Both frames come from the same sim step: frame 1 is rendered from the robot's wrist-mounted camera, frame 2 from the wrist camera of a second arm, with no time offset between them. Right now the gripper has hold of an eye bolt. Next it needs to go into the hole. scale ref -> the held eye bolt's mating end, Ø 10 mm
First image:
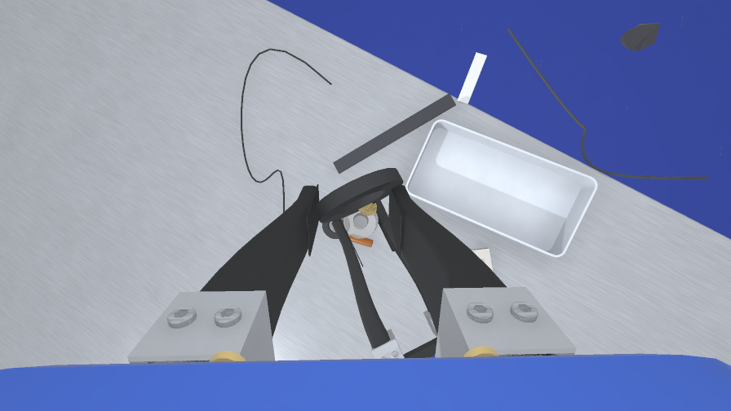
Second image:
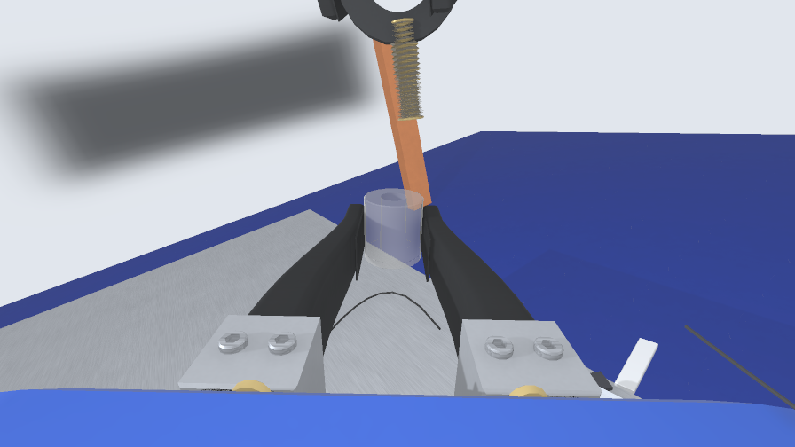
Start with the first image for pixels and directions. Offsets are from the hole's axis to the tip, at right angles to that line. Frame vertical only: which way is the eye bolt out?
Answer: Toward the top

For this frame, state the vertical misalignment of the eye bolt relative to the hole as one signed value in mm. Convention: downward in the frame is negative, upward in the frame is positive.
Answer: +5.1 mm

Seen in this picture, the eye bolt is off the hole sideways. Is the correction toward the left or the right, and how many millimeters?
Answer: Toward the left, 4.0 mm

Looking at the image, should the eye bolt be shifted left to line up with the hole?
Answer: Yes

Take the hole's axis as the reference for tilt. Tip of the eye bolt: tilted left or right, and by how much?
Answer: Right by 8.0°

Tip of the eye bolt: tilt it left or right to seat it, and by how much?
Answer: Left by 8.0°
